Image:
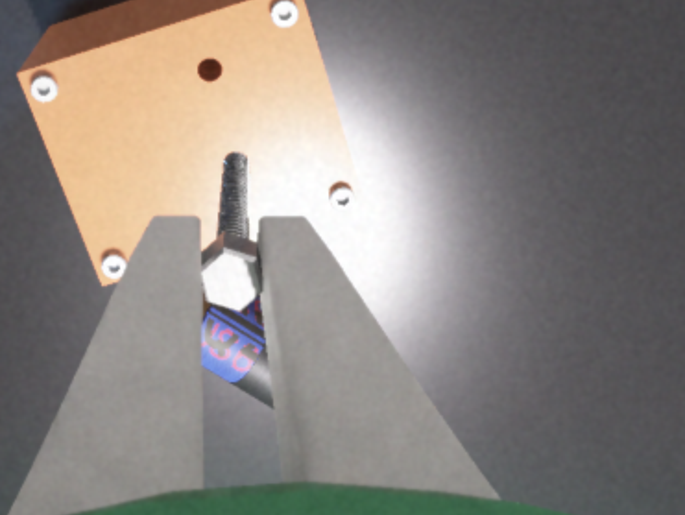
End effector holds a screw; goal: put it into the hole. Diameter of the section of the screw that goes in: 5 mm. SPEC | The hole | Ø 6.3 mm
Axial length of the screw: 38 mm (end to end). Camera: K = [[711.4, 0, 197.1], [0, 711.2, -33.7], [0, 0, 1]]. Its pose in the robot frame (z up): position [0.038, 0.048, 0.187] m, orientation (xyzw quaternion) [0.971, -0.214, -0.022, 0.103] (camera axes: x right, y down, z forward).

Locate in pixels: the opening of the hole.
[209, 69]
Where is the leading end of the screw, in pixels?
[236, 163]
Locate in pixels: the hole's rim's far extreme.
[210, 81]
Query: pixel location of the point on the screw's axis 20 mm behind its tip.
[234, 215]
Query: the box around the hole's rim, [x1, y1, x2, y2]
[197, 57, 222, 81]
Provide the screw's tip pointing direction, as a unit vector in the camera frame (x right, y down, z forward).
[0.07, -0.12, 0.99]
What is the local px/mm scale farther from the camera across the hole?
3.8
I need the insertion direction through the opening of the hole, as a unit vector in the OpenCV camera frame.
[0.00, -0.21, 0.98]
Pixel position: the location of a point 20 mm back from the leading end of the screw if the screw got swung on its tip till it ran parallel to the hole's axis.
[243, 225]
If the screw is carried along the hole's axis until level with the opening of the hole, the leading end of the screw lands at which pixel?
[225, 68]
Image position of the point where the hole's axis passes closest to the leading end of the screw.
[214, 165]
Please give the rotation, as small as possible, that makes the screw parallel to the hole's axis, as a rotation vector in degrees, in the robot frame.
[6, 2, 0]
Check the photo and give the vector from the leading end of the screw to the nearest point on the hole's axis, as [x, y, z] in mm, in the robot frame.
[-3.7, 1.4, 0.0]
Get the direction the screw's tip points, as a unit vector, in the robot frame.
[0.03, -0.11, -0.99]
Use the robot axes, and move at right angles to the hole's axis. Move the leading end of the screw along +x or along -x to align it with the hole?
-x
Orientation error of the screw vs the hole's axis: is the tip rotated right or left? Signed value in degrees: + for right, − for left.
3.7
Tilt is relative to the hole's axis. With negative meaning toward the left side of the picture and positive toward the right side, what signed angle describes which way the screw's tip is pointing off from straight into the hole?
+3.7°
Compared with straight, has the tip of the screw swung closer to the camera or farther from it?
farther
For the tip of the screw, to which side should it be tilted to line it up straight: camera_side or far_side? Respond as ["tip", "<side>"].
["tip", "camera_side"]
